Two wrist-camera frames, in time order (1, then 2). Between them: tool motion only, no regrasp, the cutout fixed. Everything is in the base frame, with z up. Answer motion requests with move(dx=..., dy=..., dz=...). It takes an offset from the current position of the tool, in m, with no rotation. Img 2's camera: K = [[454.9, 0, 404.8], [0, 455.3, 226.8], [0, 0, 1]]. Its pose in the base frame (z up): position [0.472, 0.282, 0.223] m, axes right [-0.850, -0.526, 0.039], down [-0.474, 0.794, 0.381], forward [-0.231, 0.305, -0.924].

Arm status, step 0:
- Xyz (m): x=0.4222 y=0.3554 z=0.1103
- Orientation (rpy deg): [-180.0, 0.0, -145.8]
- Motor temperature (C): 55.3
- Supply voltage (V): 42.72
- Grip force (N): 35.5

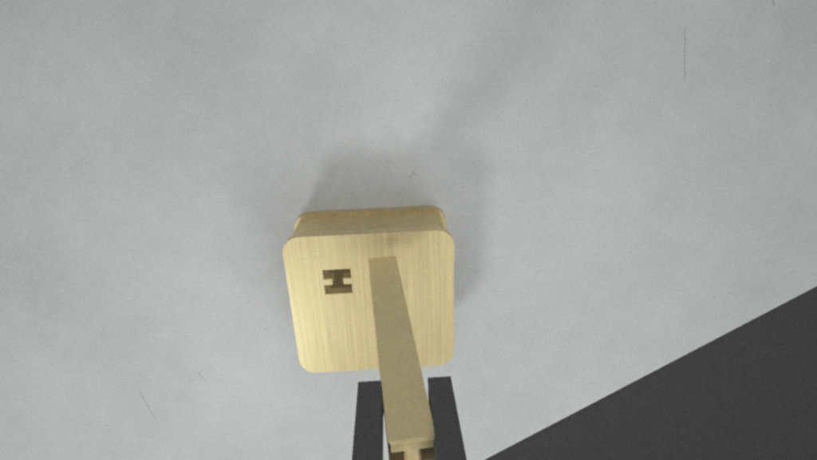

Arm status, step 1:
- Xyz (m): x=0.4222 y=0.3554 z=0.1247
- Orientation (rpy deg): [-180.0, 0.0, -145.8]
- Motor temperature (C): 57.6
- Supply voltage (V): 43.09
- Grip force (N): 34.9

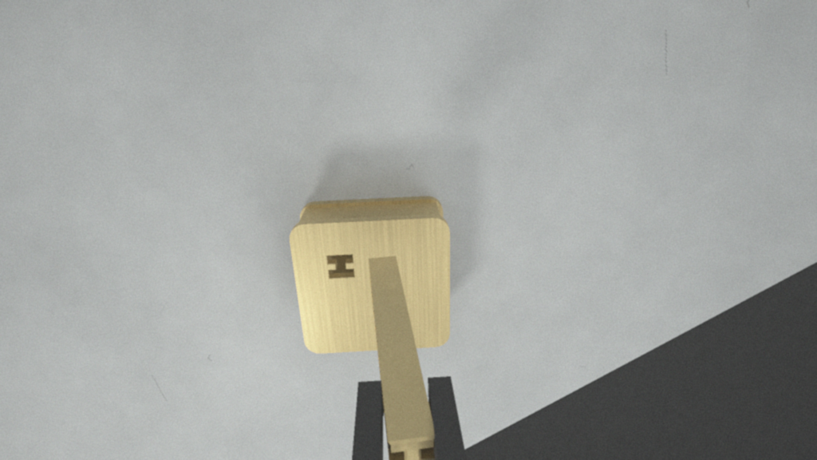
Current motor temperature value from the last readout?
57.6 C
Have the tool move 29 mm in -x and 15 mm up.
move(dx=-0.0290, dy=0.0000, dz=0.0150)
